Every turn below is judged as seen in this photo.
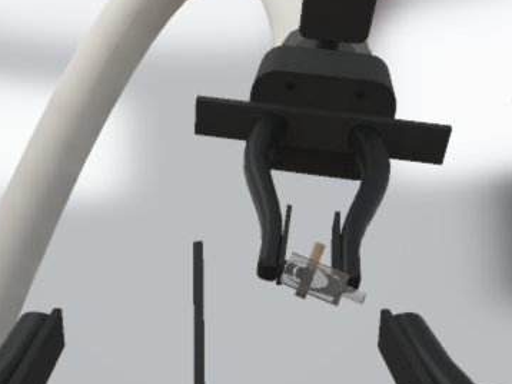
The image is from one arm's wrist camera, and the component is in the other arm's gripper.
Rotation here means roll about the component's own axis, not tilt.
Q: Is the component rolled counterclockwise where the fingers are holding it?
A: no
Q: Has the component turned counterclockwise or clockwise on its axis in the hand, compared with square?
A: clockwise
